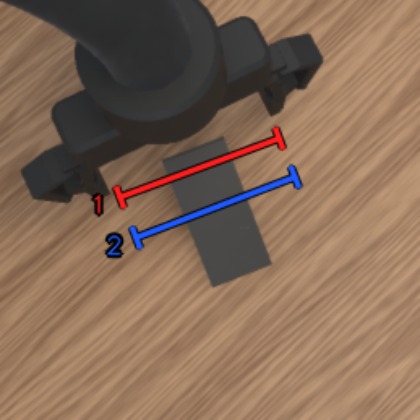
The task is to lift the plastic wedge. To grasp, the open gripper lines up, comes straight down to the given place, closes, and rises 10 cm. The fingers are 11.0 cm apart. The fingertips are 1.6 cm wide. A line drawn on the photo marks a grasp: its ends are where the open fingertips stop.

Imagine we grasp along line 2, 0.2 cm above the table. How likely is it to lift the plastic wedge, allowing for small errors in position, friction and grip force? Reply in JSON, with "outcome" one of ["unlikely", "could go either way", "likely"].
{"outcome": "likely"}
